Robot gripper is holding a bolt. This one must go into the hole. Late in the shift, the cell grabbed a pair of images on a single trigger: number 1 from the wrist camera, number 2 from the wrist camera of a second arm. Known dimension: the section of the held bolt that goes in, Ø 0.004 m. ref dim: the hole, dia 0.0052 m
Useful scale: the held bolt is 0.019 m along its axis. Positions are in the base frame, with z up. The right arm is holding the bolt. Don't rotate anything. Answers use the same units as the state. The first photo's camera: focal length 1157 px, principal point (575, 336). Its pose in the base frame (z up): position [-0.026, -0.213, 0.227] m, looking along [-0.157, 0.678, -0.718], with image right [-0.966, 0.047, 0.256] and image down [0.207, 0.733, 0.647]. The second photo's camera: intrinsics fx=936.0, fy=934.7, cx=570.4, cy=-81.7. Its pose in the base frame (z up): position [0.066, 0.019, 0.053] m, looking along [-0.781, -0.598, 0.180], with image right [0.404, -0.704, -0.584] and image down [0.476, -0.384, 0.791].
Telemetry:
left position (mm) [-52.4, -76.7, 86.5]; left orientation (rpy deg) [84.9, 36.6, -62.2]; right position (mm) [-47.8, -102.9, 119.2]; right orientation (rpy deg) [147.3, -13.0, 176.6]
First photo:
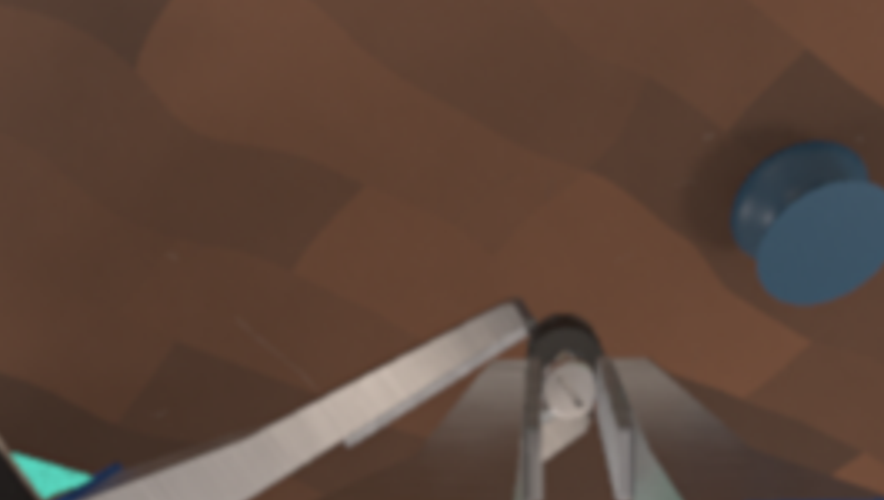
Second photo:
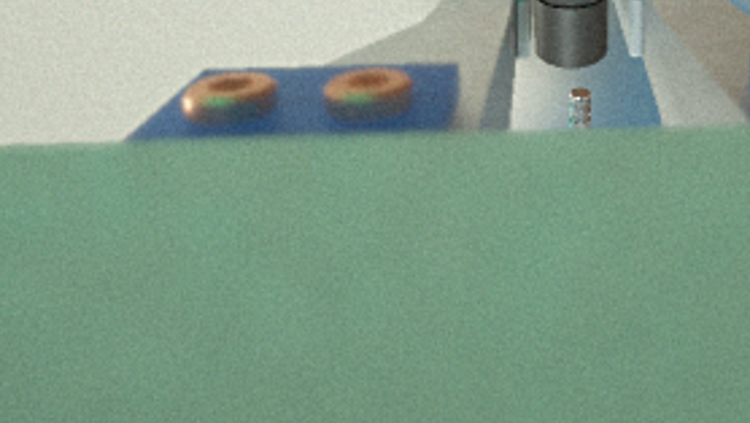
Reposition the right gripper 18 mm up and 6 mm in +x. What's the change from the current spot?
[6.0, 0.0, 18.0]
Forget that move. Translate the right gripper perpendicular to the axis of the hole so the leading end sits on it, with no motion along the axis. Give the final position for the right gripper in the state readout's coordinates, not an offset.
[-47.7, -101.6, 120.2]
